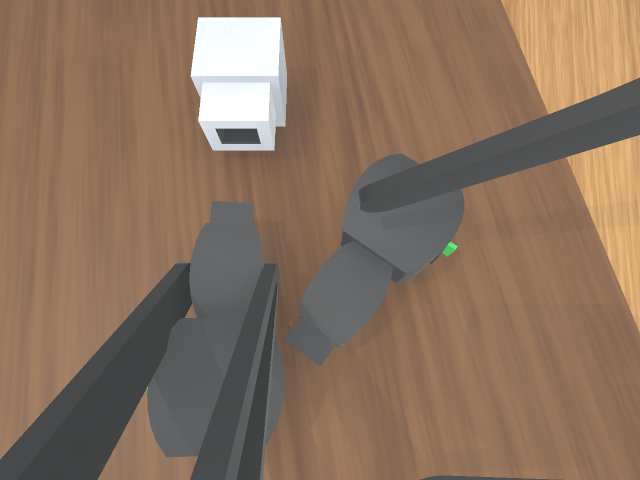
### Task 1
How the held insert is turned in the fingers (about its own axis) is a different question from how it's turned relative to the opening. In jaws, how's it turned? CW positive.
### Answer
+10°
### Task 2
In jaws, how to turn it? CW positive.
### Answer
-10°
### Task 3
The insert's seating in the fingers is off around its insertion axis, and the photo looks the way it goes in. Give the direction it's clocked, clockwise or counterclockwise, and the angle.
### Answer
clockwise, 10°
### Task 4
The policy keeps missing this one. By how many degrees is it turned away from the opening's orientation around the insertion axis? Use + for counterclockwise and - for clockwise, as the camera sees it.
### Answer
-10°
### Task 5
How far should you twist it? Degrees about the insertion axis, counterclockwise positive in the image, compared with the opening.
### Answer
+10
